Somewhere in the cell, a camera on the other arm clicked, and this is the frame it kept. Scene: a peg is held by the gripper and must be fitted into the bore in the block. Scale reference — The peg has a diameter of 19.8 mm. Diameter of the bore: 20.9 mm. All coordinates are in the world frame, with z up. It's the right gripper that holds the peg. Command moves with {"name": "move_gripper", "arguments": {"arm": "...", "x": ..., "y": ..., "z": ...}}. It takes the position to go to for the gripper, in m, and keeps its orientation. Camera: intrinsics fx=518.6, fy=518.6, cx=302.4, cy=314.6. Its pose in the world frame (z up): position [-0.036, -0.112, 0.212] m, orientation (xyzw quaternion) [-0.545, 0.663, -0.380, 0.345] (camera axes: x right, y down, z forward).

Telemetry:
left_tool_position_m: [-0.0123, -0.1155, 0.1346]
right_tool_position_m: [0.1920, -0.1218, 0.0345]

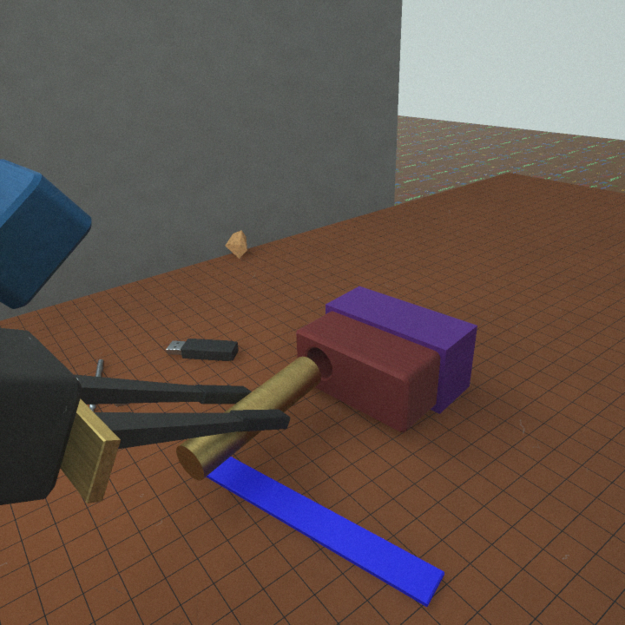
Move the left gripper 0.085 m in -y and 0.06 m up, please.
{"name": "move_gripper", "arguments": {"arm": "left", "x": -0.0123, "y": -0.2005, "z": 0.1946}}

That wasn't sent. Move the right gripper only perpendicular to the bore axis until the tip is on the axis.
{"name": "move_gripper", "arguments": {"arm": "right", "x": 0.1934, "y": -0.1207, "z": 0.0333}}
